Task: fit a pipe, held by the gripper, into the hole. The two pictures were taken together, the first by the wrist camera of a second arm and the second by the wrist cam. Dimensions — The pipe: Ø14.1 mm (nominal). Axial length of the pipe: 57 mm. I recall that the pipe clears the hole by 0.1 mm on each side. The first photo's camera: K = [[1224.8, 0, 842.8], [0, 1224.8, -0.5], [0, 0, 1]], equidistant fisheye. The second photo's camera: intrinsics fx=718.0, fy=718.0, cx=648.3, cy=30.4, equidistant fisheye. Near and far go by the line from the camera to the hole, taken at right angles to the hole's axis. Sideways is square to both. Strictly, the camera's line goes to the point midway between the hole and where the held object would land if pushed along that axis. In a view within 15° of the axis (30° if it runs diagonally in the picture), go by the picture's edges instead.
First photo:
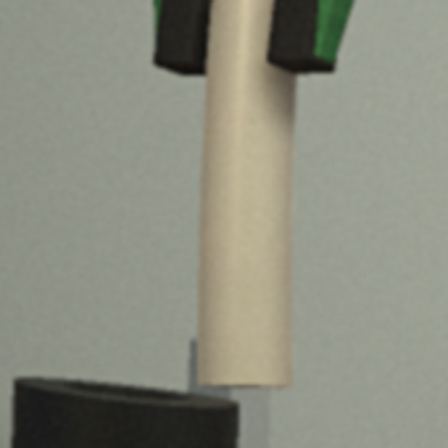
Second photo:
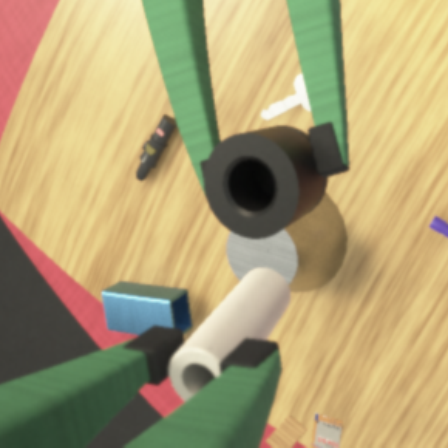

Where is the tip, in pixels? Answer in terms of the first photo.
(246, 386)
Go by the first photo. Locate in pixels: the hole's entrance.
(126, 392)
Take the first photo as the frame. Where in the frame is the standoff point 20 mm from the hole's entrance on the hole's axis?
(136, 229)
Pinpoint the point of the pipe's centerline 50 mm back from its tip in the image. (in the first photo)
(253, 48)
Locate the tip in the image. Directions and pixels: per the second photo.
(266, 292)
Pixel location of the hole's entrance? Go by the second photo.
(249, 186)
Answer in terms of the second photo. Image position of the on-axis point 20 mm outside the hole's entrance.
(219, 198)
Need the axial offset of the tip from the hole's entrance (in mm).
0.9 mm
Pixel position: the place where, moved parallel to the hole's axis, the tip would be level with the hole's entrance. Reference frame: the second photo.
(267, 291)
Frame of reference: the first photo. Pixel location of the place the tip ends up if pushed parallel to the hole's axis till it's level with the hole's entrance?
(245, 392)
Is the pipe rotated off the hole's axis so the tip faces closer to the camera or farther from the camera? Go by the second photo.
farther
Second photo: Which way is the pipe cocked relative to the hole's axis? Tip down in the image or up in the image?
up
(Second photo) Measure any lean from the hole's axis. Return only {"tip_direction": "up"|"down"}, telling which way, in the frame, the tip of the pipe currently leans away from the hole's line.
{"tip_direction": "up"}
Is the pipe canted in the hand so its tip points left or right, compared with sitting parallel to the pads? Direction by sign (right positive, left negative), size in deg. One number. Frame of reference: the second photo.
-6
